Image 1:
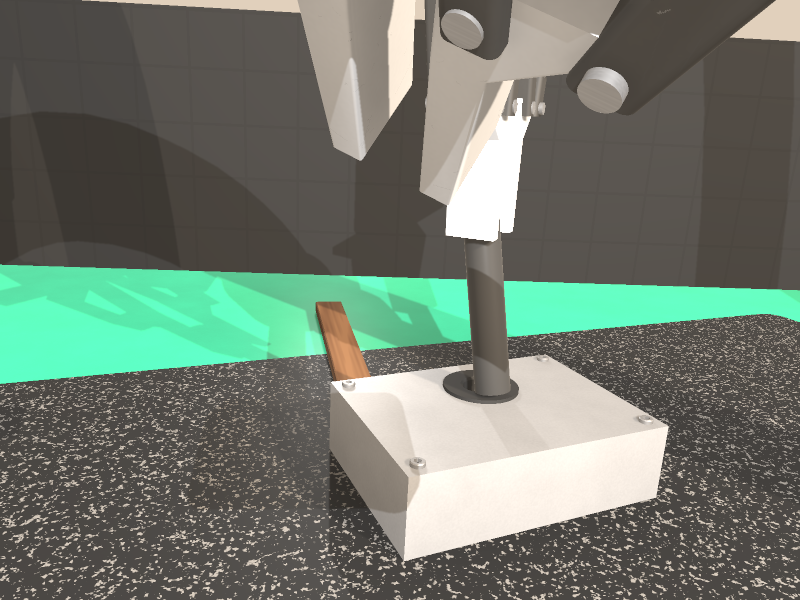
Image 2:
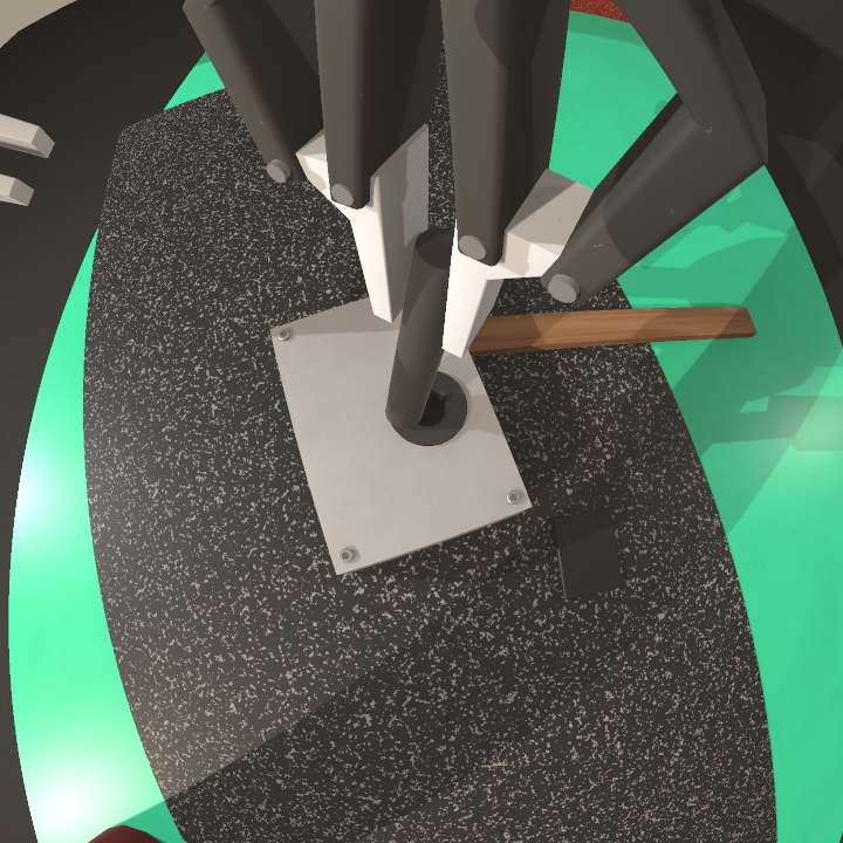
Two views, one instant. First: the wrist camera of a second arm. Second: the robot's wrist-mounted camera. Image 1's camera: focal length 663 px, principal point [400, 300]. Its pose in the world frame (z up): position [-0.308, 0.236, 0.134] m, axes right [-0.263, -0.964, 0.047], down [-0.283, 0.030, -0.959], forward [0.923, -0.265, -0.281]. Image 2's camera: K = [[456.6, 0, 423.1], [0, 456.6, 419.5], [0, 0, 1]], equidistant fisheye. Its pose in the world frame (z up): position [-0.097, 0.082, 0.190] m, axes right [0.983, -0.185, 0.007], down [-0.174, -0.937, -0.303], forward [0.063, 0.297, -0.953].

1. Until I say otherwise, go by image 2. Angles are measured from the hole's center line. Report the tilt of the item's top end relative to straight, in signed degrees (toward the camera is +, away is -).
-6.8°
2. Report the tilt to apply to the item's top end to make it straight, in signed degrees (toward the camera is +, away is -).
+6.8°
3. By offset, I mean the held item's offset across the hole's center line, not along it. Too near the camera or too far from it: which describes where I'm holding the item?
Too near the camera.
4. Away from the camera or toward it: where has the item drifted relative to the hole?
Toward it
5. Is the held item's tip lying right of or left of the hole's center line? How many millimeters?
8.8 mm left
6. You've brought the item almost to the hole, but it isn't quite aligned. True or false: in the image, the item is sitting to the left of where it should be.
True
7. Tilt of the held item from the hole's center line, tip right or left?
Left
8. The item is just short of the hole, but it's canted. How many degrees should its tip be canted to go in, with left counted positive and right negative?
-8.3°
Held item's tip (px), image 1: [492, 390]
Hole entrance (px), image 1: [480, 384]
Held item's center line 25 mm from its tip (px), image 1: [488, 326]
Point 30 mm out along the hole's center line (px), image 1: [487, 311]
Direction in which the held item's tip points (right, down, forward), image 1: [0.09, 0.98, 0.15]
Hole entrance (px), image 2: [427, 406]
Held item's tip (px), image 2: [403, 411]
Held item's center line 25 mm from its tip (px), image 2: [412, 378]
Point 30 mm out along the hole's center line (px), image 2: [429, 374]
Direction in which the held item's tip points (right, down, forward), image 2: [-0.15, 0.41, 0.90]
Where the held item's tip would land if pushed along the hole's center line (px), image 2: [403, 413]
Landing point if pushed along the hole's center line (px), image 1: [492, 393]
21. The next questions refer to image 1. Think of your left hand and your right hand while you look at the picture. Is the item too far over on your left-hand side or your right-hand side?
It's too far over on the right-hand side.
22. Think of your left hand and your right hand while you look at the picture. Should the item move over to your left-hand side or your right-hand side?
It should move over to the left-hand side.
